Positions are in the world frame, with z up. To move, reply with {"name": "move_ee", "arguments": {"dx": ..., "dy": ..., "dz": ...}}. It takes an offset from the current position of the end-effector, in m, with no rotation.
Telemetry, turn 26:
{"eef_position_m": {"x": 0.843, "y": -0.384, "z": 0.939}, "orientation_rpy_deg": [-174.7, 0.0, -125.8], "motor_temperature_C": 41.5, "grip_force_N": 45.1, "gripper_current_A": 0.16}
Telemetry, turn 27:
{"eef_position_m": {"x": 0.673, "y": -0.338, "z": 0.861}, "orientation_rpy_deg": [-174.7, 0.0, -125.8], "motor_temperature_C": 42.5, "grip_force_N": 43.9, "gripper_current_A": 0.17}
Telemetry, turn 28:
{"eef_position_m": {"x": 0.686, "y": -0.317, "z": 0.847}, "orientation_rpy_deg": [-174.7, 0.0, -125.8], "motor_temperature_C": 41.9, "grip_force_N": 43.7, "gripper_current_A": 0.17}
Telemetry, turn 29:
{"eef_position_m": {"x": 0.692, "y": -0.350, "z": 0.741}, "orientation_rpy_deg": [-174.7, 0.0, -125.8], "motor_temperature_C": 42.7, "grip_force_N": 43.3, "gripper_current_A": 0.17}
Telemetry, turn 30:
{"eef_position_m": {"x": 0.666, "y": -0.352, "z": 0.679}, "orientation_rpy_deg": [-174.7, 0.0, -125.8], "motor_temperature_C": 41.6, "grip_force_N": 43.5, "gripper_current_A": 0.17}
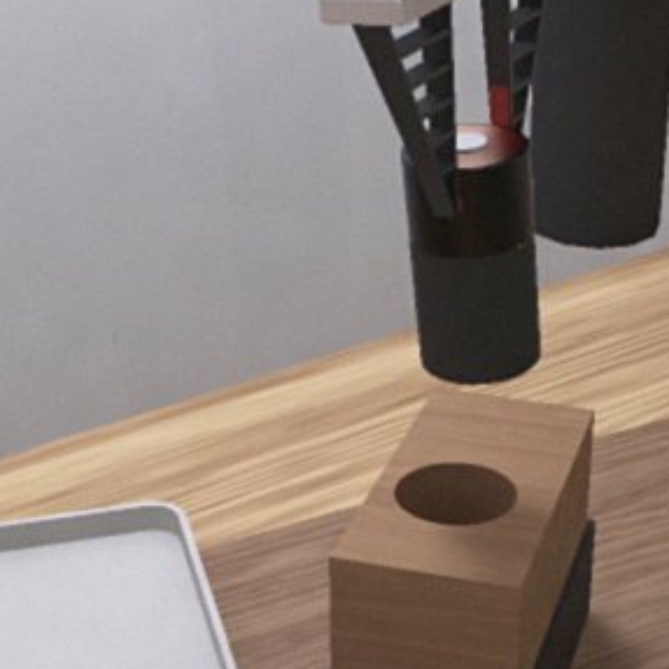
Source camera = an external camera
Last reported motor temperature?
41.6 C

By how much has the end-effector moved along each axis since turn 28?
{"x": -0.020, "y": -0.035, "z": -0.168}
